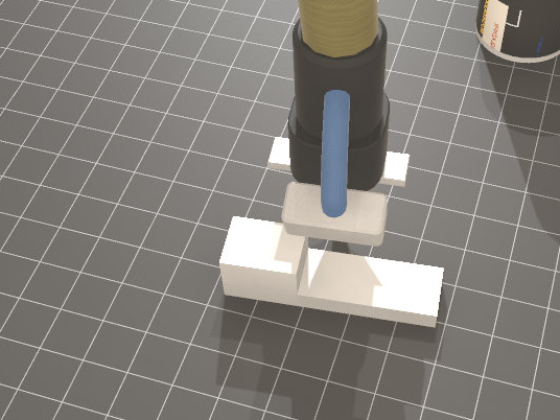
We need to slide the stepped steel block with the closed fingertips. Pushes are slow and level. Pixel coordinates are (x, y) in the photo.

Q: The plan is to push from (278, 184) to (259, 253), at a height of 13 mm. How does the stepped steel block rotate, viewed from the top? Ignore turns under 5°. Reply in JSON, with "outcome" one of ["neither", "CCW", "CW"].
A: {"outcome": "CCW"}
